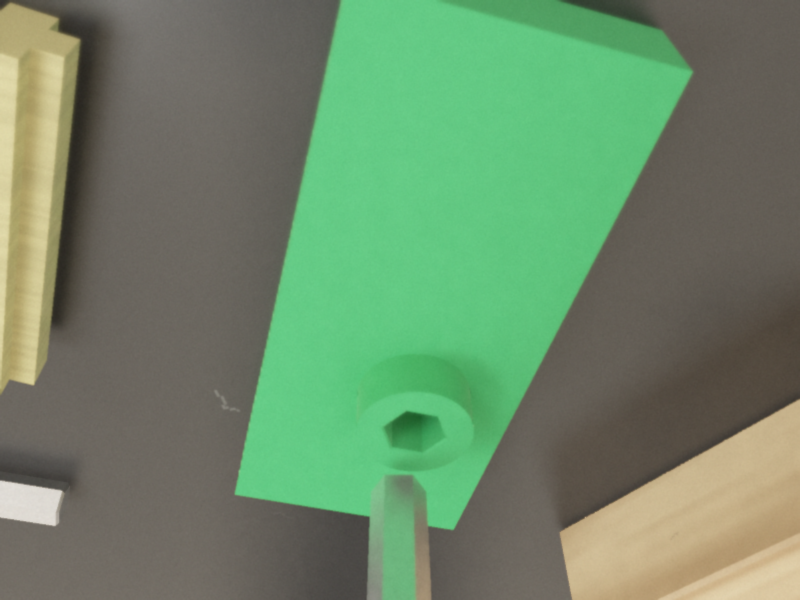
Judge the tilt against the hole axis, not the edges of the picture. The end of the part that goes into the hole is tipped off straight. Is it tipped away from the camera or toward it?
away
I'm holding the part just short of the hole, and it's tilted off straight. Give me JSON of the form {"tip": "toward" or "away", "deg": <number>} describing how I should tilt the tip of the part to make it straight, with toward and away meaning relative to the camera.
{"tip": "toward", "deg": 6}
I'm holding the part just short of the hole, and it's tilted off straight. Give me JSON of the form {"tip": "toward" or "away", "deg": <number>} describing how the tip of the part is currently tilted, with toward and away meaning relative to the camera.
{"tip": "away", "deg": 6}
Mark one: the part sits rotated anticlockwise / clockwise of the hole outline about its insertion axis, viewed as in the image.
anticlockwise
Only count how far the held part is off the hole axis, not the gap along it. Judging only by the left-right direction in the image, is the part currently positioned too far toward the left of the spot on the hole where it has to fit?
Yes
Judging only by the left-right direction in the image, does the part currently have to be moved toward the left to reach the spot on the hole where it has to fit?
No
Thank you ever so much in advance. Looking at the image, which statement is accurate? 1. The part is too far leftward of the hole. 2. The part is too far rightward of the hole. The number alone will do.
1
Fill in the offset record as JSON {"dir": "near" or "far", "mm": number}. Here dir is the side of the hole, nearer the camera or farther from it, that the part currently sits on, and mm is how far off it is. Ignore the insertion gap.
{"dir": "far", "mm": 7.1}
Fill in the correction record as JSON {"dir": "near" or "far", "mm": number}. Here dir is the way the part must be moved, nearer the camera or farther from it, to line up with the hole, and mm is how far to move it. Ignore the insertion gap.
{"dir": "near", "mm": 7.1}
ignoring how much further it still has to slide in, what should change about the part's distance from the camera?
make it closer
